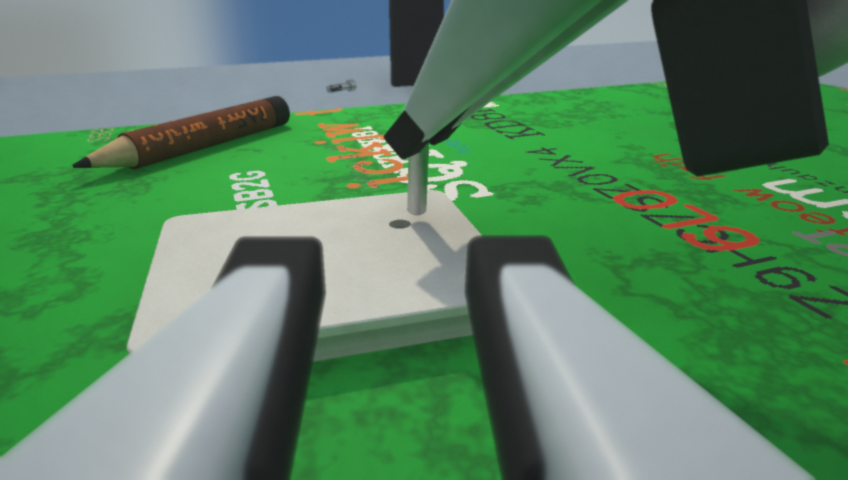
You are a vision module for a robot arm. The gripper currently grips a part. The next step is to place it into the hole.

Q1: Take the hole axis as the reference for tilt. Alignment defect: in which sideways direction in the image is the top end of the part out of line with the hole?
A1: Right
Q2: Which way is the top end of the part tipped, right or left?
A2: It's tipped right.
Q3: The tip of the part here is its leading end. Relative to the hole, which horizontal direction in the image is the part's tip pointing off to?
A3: Left
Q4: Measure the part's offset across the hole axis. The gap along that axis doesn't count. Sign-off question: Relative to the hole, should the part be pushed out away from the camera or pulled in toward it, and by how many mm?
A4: In toward the camera, 2.2 mm
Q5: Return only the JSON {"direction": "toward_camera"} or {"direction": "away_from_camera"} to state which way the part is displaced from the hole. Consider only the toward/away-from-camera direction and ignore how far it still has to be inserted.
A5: {"direction": "away_from_camera"}
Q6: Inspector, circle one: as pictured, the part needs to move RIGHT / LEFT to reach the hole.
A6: Left
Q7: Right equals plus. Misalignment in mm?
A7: 5.1 mm
